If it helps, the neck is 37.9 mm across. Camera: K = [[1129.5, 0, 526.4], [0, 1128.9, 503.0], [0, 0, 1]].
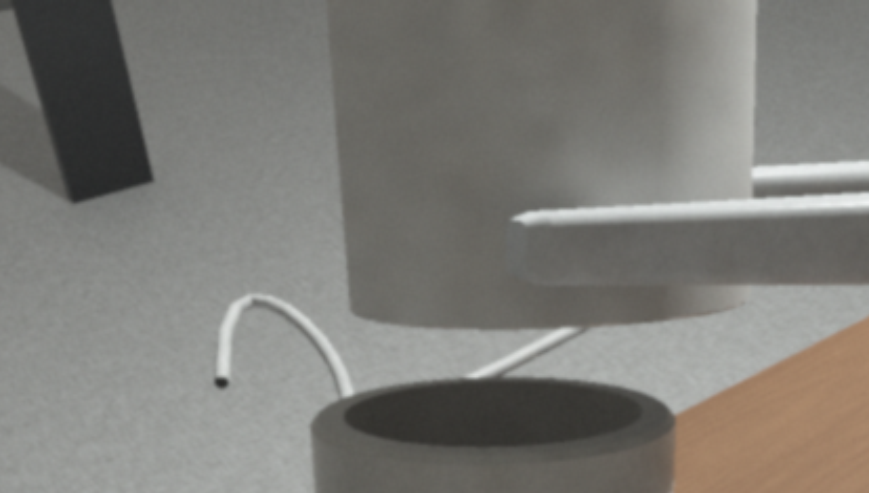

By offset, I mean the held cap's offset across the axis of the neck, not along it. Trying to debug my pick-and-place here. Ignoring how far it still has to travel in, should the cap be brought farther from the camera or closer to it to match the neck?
Closer

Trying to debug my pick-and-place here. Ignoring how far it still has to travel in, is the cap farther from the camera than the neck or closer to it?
Farther

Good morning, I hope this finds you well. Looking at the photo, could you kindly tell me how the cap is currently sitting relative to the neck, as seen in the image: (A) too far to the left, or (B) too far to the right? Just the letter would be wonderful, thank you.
B

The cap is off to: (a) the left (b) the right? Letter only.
b
